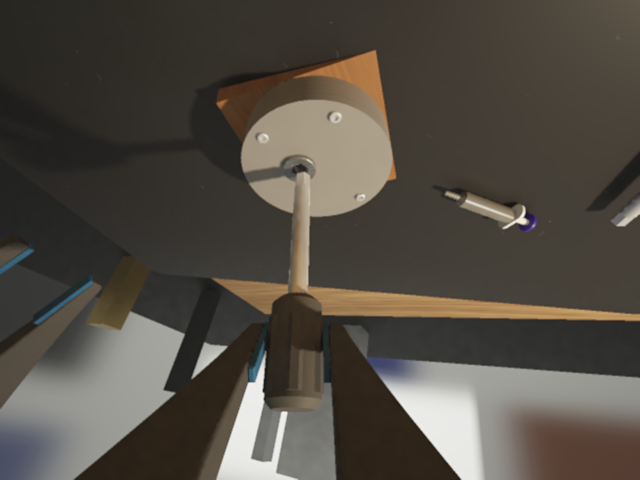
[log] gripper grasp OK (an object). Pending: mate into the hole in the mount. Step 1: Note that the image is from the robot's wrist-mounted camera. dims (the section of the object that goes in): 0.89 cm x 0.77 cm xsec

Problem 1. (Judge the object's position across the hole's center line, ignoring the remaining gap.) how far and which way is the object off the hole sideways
2.3 mm right
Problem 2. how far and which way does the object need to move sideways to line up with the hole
2.3 mm left
